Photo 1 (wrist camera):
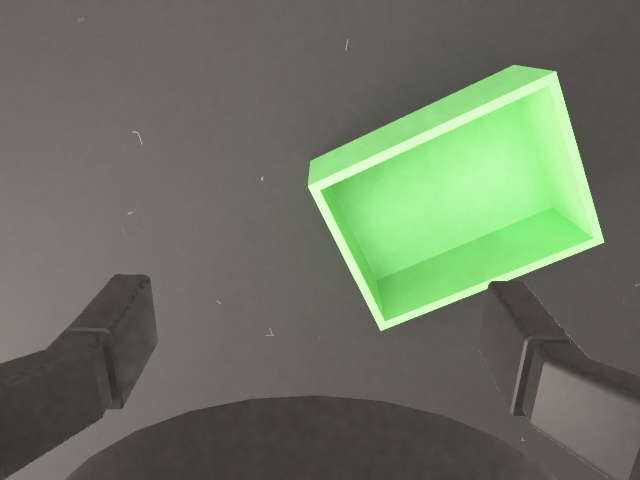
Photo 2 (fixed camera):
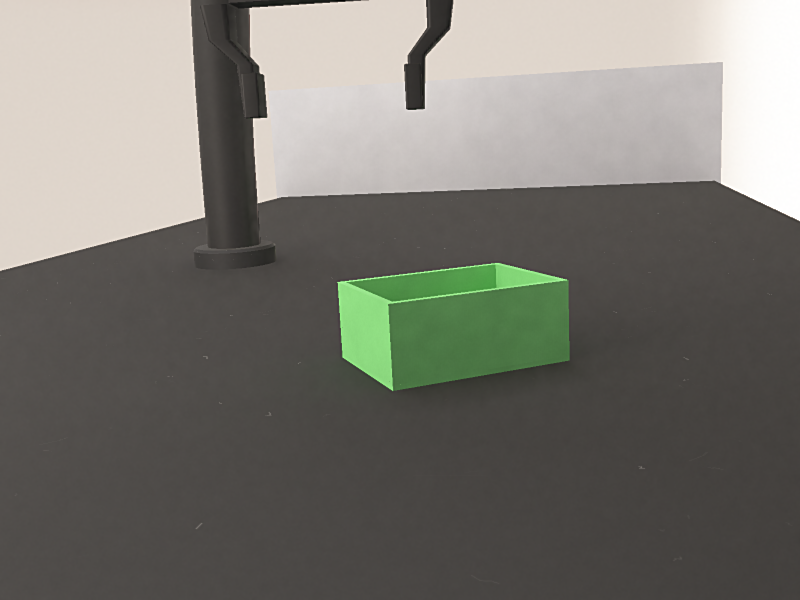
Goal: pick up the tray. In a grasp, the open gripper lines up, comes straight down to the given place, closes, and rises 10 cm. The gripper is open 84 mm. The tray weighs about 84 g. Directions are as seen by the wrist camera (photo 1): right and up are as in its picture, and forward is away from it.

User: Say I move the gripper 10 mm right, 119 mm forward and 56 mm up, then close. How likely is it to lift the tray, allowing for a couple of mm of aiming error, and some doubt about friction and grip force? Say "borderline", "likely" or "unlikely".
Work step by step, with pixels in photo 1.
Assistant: Open fingertips: [254, 163] and [423, 166]
Their height above the table: 16 mm
Way in: clear.
The fingers overlap it by 32 mm from their tips.
Width at the pads: 29 mm
Once gripped, the pads press on it about 20° from head-on.
Weight: about 84 g
Center of mass: [444, 195], 58 mm horizontally from the middle of where it's gripped
The pads can hold that.
Answer: likely

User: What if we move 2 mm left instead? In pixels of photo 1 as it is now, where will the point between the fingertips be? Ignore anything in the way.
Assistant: [312, 313]

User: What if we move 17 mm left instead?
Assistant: [252, 313]

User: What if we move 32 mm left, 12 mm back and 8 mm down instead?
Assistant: [178, 355]

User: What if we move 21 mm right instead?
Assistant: [400, 313]
